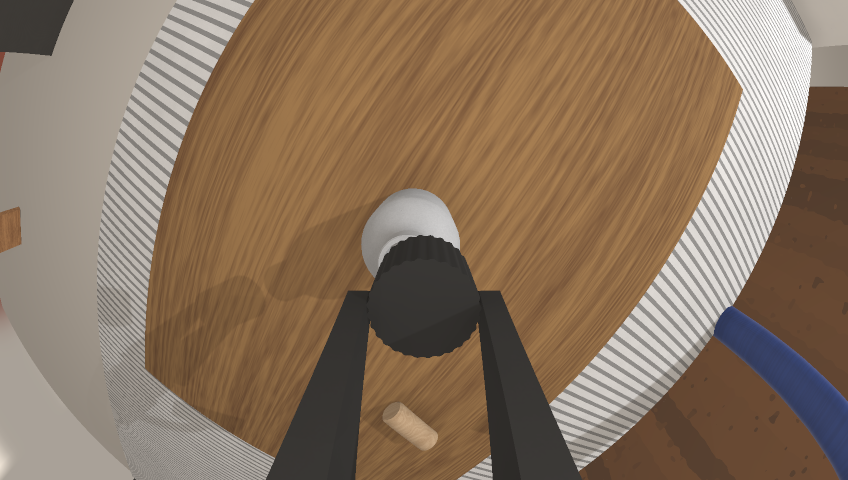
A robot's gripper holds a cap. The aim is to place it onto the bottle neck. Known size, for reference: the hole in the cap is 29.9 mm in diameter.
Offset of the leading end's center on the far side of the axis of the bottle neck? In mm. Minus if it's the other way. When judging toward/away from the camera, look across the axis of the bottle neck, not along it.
-4.9

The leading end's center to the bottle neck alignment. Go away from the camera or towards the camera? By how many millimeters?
Away, 4.9 mm

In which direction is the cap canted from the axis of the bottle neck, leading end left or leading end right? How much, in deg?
0°

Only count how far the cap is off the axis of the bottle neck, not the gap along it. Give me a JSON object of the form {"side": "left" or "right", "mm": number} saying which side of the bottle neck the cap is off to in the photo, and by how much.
{"side": "right", "mm": 7.4}

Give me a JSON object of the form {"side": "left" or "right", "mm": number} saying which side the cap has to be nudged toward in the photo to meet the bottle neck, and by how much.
{"side": "left", "mm": 7.4}

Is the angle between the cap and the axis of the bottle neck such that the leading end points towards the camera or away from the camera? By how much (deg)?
0°
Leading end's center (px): (424, 279)
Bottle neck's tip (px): (407, 264)
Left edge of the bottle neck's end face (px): (378, 262)
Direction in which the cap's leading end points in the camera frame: [0.00, -0.27, 0.96]
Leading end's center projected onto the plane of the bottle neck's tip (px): (424, 256)
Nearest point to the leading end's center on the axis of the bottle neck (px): (404, 289)
